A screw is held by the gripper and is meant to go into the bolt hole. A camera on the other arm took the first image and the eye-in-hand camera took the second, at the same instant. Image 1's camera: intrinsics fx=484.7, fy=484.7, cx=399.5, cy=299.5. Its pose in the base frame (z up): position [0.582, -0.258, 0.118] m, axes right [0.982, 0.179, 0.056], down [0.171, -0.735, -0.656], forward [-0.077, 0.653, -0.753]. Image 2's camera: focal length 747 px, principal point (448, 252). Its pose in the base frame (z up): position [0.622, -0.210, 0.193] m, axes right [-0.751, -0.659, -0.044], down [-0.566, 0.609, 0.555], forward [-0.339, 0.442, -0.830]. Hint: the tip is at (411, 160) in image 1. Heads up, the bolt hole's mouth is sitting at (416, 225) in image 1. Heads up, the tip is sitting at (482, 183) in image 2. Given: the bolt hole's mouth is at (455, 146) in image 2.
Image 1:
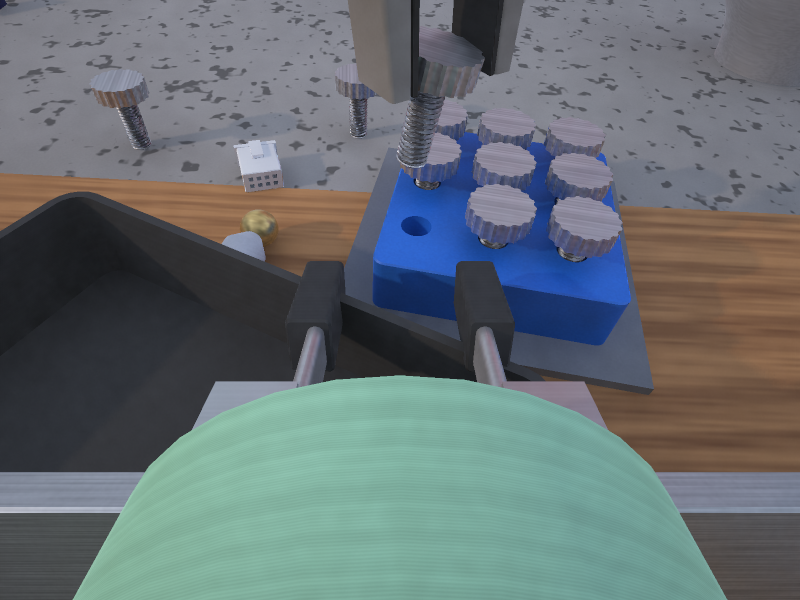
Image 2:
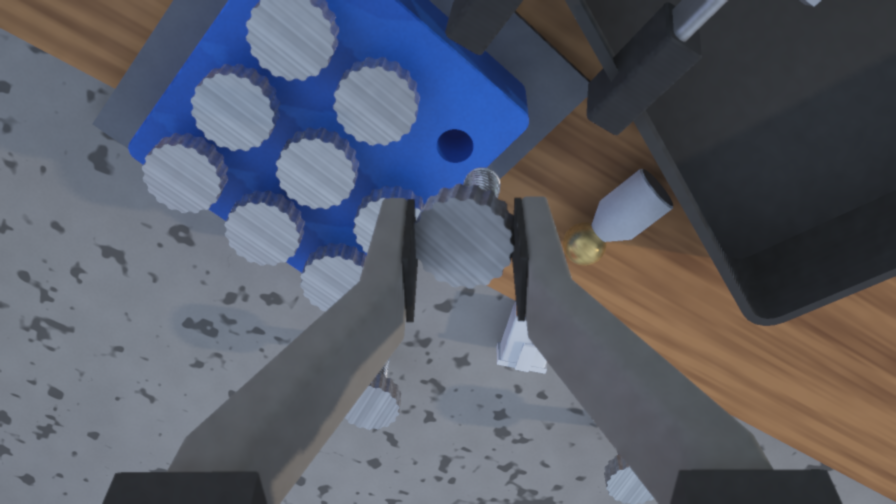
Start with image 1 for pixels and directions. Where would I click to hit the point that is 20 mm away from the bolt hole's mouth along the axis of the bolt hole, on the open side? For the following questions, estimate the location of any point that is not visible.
(422, 169)
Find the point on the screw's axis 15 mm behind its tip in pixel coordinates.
(425, 103)
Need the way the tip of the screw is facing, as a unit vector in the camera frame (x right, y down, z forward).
[-0.21, 0.65, 0.73]
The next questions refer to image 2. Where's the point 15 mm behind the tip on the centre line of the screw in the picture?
(472, 214)
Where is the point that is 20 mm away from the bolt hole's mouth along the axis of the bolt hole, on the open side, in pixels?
(451, 184)
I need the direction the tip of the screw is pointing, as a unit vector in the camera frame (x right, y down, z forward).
[0.18, -0.49, 0.85]
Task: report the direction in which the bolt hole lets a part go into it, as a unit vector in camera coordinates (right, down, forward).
[0.04, -0.56, 0.83]
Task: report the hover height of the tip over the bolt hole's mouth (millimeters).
27.6
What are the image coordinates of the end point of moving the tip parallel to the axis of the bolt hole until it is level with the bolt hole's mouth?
(483, 130)
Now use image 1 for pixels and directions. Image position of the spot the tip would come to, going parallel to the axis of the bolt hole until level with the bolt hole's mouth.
(404, 242)
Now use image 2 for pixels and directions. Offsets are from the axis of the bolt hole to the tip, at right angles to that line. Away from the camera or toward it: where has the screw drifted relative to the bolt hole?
Toward it
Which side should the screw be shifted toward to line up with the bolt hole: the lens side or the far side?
the far side
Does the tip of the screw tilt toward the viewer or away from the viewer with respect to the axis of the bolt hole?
Away
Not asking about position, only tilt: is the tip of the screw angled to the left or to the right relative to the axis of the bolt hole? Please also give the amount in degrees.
8 degrees right
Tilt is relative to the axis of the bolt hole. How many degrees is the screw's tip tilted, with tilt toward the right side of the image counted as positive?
8°
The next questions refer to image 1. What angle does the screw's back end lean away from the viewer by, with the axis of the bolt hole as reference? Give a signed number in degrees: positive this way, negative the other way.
1
